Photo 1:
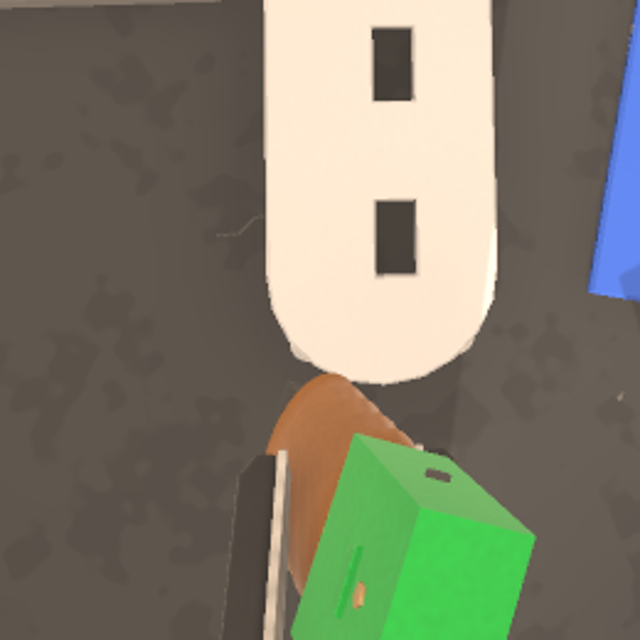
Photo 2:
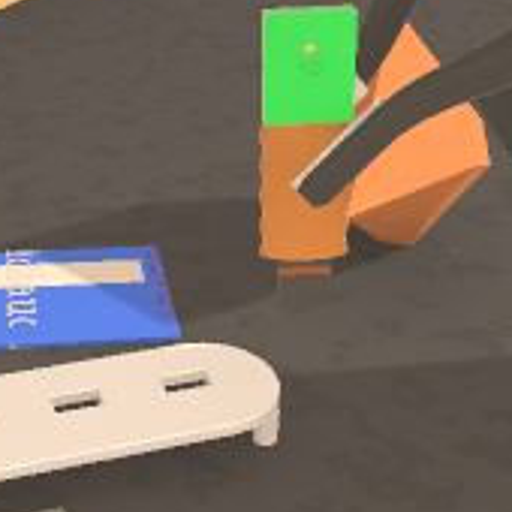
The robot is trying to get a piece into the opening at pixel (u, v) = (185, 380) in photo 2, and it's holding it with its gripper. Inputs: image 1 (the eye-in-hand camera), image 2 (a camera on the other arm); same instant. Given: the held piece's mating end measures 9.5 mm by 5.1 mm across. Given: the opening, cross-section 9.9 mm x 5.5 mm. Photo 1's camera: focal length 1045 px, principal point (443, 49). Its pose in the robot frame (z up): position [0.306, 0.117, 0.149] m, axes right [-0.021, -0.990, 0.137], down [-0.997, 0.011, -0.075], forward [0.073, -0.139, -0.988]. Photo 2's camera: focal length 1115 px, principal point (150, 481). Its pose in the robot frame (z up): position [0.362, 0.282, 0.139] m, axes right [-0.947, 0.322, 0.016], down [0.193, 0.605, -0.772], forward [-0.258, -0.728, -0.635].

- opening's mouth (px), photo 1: (396, 238)
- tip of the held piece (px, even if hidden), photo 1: (294, 429)
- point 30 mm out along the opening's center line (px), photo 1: (423, 268)
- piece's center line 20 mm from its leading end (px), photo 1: (334, 487)
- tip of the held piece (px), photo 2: (302, 301)
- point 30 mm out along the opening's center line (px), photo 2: (191, 248)
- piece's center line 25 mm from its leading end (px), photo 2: (305, 167)
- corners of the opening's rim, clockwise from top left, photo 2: (158, 377), (203, 369), (212, 383), (167, 391)
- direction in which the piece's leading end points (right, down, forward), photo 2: [0.05, 0.87, 0.49]
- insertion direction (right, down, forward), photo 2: [-0.02, 0.77, 0.63]
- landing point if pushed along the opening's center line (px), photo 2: (290, 401)
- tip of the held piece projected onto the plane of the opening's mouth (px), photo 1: (294, 378)
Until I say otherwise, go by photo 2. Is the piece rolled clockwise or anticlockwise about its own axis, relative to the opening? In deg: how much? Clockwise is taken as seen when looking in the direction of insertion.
20.1° clockwise
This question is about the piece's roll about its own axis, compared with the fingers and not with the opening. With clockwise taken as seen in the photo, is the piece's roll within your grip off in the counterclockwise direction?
No
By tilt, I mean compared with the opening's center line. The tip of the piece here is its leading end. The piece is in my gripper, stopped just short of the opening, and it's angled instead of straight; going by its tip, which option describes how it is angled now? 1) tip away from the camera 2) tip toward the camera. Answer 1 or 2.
2
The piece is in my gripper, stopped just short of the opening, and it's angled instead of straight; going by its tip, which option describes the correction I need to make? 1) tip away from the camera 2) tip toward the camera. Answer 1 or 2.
1
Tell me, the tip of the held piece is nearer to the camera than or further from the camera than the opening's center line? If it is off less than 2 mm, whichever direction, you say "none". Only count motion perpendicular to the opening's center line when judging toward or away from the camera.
nearer
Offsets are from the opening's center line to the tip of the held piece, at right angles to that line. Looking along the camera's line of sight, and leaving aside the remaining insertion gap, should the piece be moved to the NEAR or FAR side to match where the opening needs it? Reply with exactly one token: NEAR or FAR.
FAR
